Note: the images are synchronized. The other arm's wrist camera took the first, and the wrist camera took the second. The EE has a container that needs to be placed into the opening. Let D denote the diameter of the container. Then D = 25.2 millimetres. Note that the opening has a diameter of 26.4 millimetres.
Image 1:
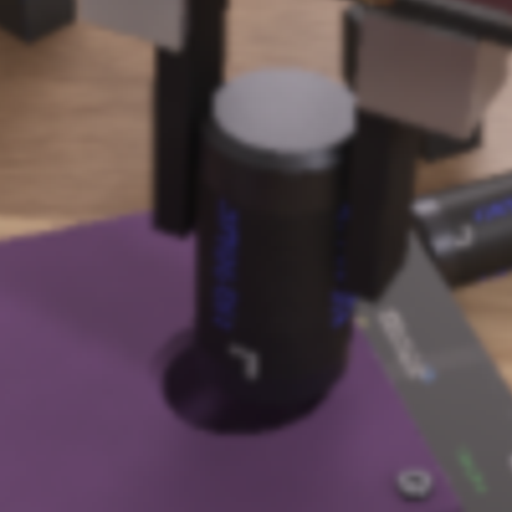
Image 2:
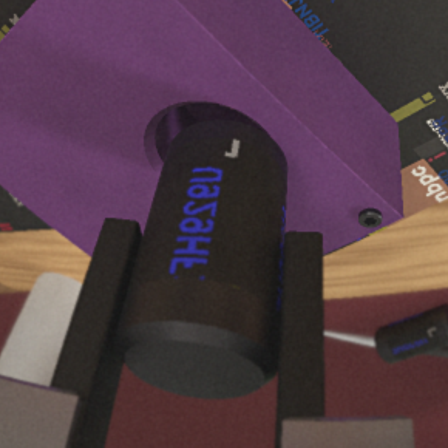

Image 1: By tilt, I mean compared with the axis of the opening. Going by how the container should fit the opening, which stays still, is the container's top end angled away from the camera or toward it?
The top end is angled 2.1 degrees toward the camera.

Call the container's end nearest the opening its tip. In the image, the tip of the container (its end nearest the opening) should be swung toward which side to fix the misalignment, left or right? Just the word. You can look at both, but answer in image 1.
right

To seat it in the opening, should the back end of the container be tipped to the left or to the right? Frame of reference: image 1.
left

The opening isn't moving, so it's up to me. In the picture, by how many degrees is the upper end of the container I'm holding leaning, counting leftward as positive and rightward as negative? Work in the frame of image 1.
-4.0°

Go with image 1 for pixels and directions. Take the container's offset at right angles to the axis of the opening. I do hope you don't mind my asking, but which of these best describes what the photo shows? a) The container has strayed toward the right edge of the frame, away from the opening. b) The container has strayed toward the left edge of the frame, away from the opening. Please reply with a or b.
a
